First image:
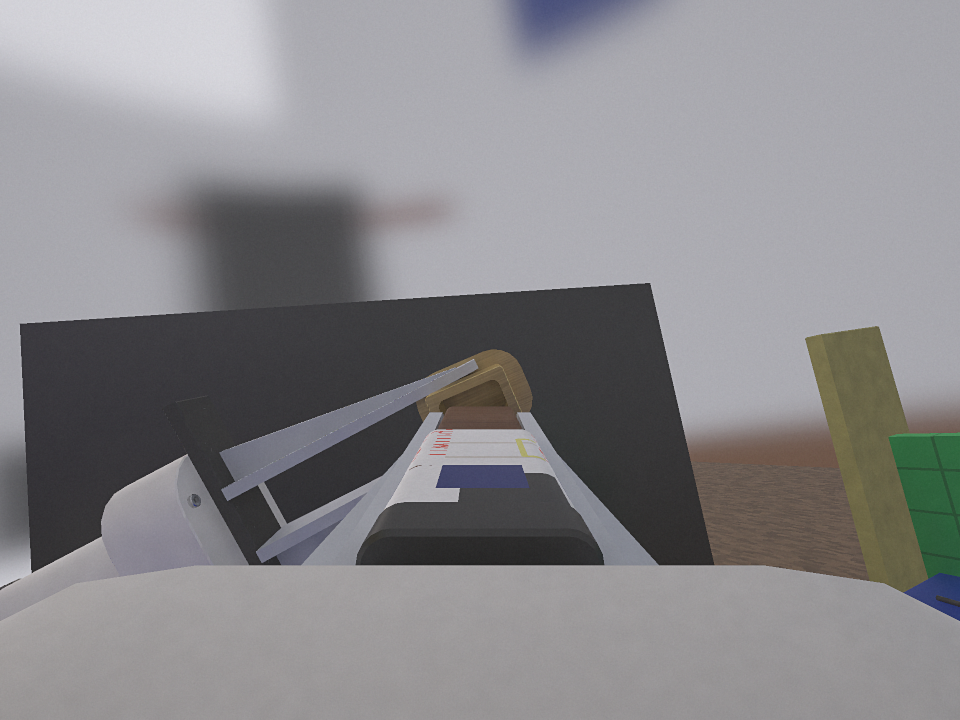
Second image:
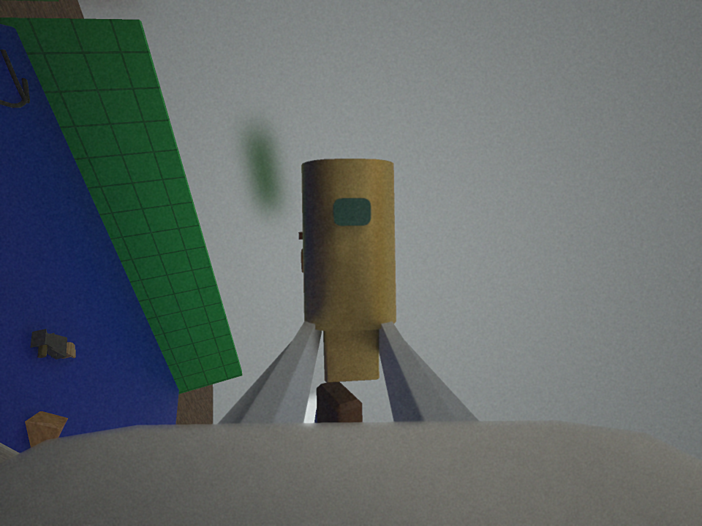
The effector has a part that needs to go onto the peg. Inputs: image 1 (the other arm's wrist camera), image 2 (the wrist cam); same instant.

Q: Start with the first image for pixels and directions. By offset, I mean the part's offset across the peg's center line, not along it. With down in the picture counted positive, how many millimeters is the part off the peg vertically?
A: -4 mm

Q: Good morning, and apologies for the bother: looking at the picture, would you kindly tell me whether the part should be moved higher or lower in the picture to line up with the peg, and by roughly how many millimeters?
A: Lower, by 4 mm

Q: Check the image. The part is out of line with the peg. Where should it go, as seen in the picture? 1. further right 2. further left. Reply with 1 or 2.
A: 1
